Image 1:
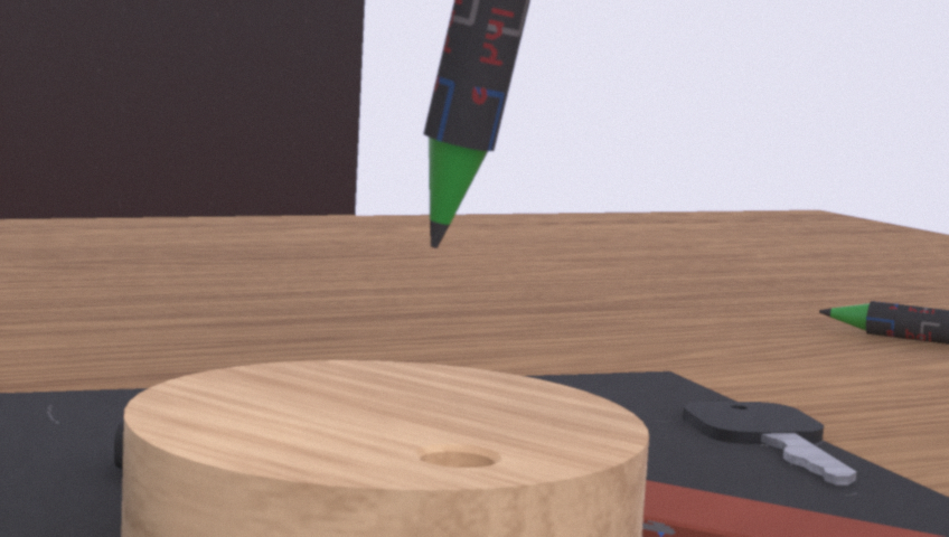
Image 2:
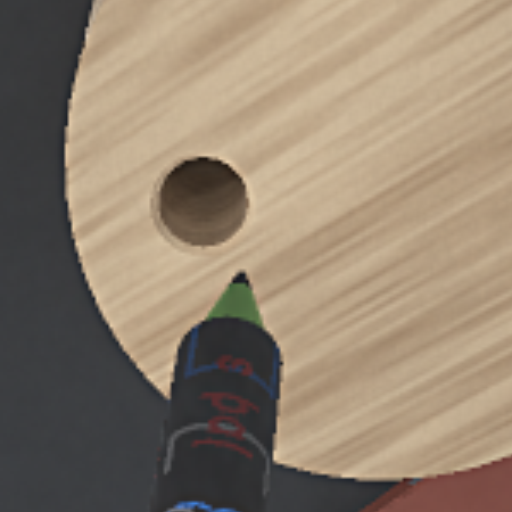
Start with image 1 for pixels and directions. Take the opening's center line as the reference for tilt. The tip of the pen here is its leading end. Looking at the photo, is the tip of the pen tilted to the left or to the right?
To the left.
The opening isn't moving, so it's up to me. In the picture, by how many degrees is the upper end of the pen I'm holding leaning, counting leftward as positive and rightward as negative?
-10°
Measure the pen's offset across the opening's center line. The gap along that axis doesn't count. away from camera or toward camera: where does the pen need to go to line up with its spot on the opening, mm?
toward camera, 2.7 mm
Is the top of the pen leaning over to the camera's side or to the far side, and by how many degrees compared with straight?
To the camera's side, 2 degrees.
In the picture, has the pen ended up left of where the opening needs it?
Yes
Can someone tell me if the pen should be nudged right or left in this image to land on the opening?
It should be nudged right.
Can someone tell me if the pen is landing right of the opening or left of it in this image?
It's landing left of it.
